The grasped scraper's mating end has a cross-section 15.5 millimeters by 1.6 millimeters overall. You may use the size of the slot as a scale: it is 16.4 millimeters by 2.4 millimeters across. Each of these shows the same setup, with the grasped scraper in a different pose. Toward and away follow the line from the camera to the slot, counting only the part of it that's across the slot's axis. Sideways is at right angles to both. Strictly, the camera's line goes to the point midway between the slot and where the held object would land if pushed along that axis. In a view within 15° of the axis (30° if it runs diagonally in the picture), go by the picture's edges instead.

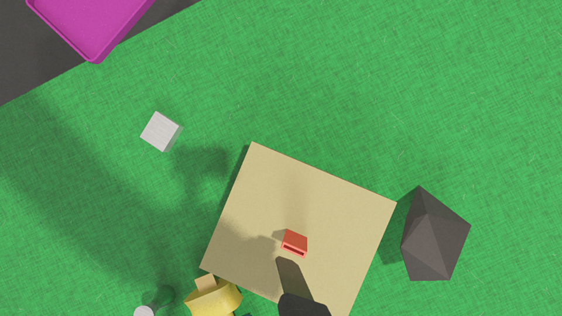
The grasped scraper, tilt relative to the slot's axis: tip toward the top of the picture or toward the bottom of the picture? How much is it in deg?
up, 2 degrees
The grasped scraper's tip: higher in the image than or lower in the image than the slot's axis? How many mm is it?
higher, 2.1 mm

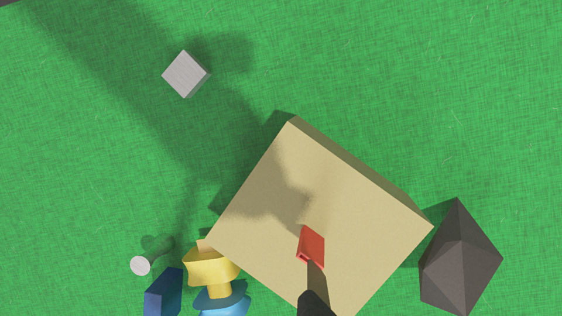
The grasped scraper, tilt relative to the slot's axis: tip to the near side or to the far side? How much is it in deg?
far side, 11 degrees
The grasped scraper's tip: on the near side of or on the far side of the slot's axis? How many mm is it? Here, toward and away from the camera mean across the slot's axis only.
far side, 0.3 mm

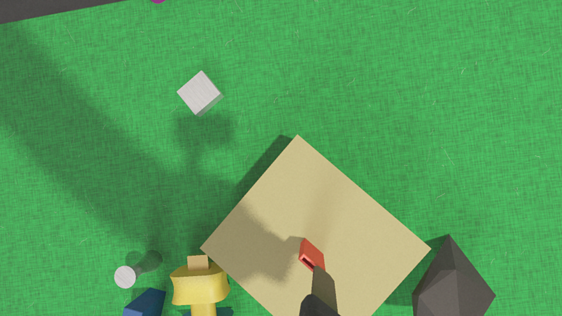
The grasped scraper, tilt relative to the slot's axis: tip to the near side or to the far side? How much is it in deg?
far side, 1 degree
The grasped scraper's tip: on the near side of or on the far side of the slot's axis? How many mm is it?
far side, 2.7 mm

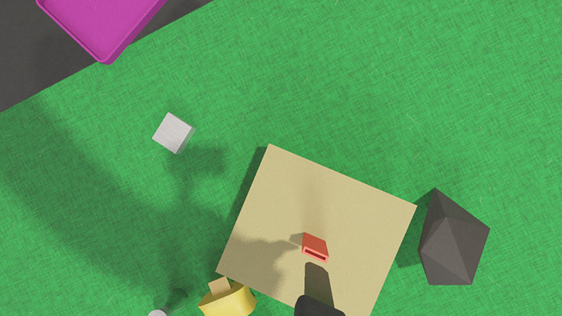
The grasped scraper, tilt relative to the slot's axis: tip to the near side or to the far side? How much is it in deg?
0 degrees
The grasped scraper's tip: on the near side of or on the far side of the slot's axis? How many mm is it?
0.0 mm

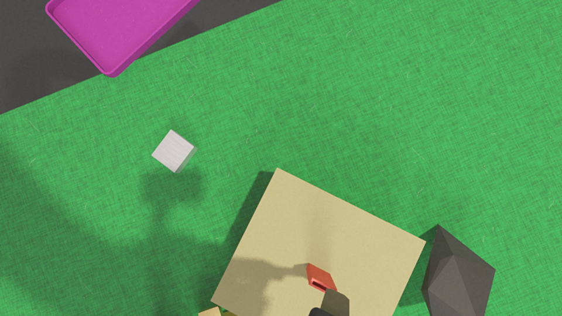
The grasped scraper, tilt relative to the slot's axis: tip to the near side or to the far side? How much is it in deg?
far side, 7 degrees

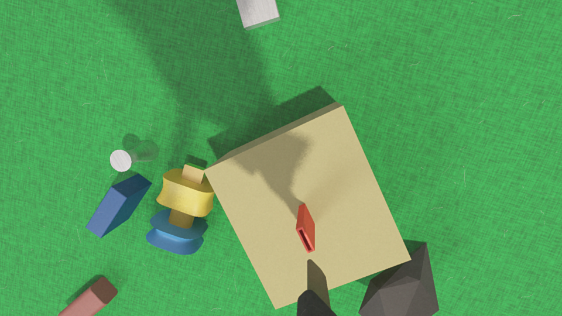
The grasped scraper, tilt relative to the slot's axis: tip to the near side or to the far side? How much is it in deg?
far side, 12 degrees
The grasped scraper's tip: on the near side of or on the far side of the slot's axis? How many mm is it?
far side, 12.5 mm
